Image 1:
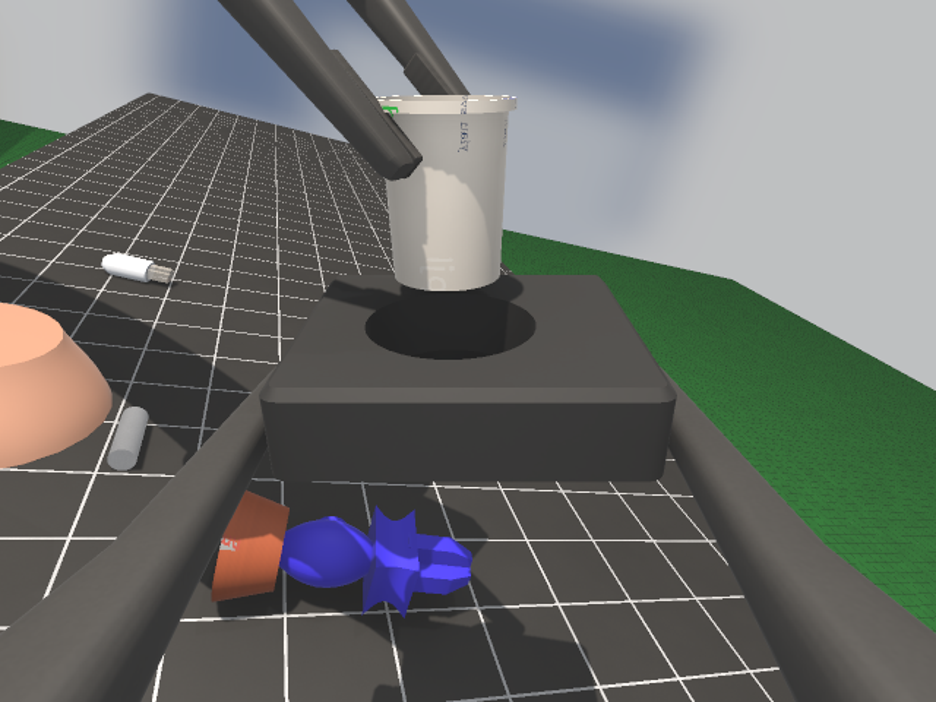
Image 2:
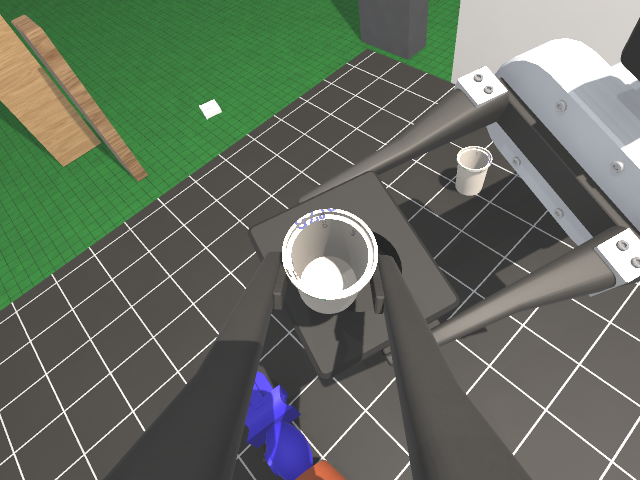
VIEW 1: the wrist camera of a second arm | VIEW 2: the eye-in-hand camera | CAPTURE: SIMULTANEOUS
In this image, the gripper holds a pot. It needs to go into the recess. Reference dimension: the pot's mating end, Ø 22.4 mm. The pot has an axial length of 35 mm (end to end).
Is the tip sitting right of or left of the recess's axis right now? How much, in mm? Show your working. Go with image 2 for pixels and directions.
Tip at (328, 283), recess at (358, 268)
Gap along the axis ≈ 5.6 mm
Pushed straight in, it lands at (328, 287)
Its miss has a component of 27.0 px left
Scale that way ≈ 2.62 px/mm
Offset = 27.0 / 2.62 = 10.3 mm
Answer: left, 10.3 mm

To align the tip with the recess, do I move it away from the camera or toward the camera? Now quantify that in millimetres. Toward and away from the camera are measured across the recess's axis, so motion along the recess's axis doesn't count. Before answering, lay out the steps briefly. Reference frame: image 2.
Image 2: tip at (328, 283), recess at (358, 268)
Image 1: tip at (447, 273), recess at (450, 322)
Let g be the gap along the axis, d the offset away from image 2's camera, and s the offset to the right in image 2
s ≈ -10.3 mm
In image 2 it looks -8.0 mm out along the axis: 0.31 g + 0.95 d + 0.1 s = -8.0
In image 1 it looks 10.4 mm out along the axis: 0.92 g - 0.24 d - 0.3 s = 10.4
Solving: g = 5.6 mm, d = -9.2 mm
Answer: away, 9.2 mm

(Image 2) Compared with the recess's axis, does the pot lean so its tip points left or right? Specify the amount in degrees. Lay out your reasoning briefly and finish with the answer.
Tip at (328, 283)
30 mm back along its center line: (329, 257)
If it were straight, that would be at (329, 256)
The difference has a component of 0.5 px right
At about 3.35 px/mm, that's 0.5 / 3.35 = 0.1 mm
Its rear end leans asin(0.1 / 30) = 0° that way
Answer: 0 degrees

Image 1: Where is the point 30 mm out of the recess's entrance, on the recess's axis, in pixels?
(448, 164)

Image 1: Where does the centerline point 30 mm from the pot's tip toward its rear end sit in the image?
(444, 123)

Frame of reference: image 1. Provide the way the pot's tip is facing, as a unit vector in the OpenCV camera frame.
[0.00, 0.90, 0.43]

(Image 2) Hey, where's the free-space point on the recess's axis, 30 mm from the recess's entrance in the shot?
(365, 240)

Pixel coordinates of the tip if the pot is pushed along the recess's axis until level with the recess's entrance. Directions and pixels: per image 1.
(447, 298)
